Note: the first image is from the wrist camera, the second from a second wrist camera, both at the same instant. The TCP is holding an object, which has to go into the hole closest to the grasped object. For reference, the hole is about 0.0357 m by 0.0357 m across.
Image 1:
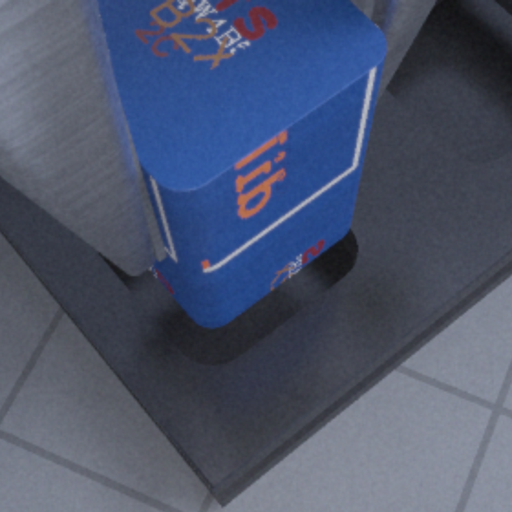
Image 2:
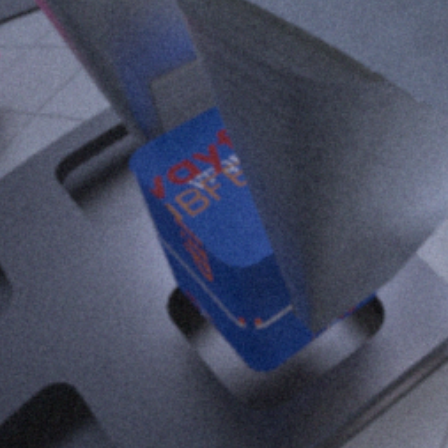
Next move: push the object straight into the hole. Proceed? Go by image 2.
Yes. It's lined up and straight, so guide it straight in.

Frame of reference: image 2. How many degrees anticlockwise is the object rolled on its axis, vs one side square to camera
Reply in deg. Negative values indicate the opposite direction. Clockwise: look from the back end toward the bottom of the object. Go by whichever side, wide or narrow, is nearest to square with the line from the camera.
+32.2
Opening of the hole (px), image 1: (224, 240)
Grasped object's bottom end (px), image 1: (224, 212)
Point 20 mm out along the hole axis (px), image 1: (214, 159)
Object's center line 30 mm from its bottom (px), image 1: (205, 46)
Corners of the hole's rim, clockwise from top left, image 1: (76, 227), (241, 114), (374, 253), (206, 381)
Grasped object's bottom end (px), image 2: (274, 279)
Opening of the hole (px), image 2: (273, 306)
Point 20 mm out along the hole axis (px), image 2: (266, 247)
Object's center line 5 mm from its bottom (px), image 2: (273, 264)
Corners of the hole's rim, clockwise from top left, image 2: (154, 300), (288, 211), (399, 317), (257, 424)
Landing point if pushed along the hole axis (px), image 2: (277, 303)
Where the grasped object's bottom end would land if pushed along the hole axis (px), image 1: (228, 244)

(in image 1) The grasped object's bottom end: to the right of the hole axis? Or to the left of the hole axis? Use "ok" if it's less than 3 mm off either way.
ok
